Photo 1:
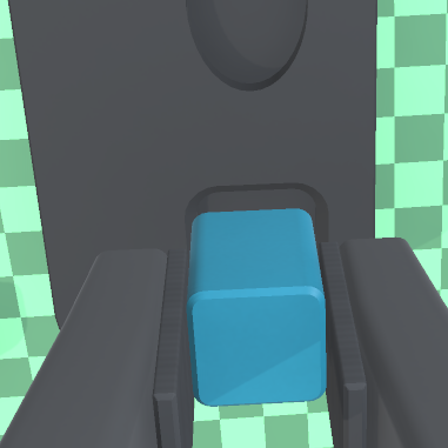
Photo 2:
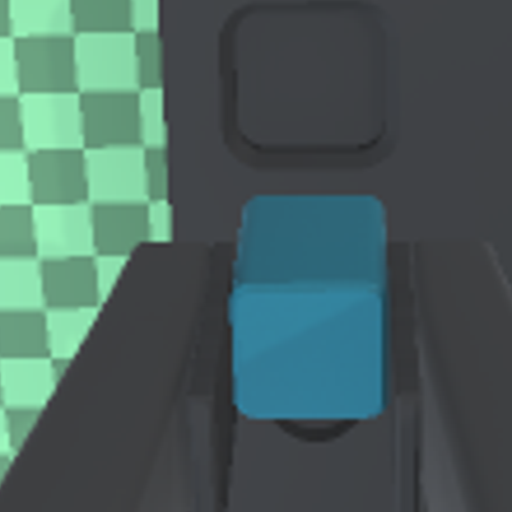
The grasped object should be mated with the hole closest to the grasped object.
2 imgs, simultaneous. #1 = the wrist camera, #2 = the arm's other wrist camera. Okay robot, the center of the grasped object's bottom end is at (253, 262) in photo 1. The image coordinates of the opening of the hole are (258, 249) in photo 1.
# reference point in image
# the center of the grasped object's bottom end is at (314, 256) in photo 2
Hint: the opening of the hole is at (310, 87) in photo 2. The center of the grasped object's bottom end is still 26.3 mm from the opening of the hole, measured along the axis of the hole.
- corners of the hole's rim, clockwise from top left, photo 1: (194, 197), (316, 192), (318, 298), (202, 304)
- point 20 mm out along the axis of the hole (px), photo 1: (261, 310)
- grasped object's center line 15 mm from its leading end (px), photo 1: (256, 316)
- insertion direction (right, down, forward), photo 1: [-0.07, -0.47, 0.88]
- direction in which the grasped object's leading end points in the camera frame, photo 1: [-0.07, -0.47, 0.88]
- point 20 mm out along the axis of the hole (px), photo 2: (306, 146)
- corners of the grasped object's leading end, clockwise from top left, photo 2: (248, 198), (378, 198), (377, 311), (253, 312)
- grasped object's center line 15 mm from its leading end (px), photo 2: (312, 317)
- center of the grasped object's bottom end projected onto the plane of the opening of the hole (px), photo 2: (317, 167)
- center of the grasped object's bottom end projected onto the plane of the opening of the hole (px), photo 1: (250, 186)

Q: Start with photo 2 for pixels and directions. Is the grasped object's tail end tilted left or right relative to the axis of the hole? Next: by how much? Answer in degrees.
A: 0°

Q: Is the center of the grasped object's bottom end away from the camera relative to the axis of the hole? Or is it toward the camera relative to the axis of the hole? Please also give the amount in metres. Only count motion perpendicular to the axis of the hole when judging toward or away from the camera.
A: 0.0113 m away

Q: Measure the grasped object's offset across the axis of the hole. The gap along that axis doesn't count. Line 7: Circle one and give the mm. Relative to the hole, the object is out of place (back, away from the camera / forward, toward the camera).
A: Back, away from the camera, 11.3 mm

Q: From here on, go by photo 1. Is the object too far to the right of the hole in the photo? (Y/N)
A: N
